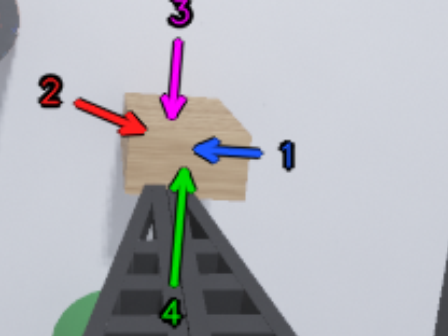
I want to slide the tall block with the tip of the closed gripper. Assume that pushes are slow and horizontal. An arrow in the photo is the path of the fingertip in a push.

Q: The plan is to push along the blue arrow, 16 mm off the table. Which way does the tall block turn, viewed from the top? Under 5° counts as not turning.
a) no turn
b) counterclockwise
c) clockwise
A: c
